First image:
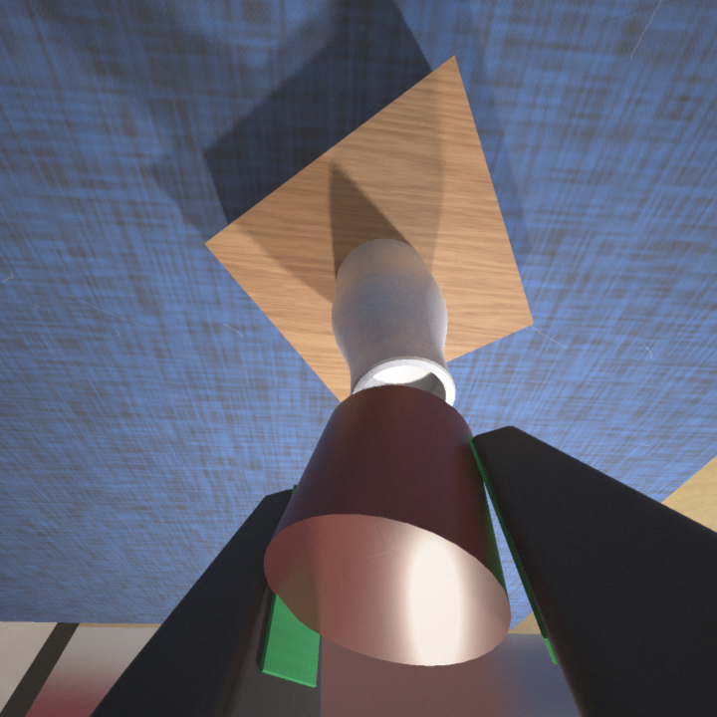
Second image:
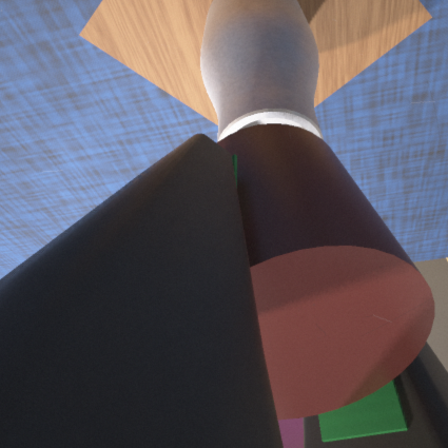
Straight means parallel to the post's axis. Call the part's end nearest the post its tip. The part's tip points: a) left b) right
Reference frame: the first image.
b
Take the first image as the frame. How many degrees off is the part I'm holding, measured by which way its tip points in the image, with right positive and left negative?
10°
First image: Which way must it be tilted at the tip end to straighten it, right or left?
left
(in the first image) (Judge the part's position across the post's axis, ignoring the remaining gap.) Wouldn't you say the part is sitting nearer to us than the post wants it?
No
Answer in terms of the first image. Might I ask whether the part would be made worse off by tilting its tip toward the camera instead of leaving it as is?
No
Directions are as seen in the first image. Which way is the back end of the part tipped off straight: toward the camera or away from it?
The back end is tipped toward the camera.
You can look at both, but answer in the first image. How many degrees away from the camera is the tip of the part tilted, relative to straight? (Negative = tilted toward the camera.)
12°
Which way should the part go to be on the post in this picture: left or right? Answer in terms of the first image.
right
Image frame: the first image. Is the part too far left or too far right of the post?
left
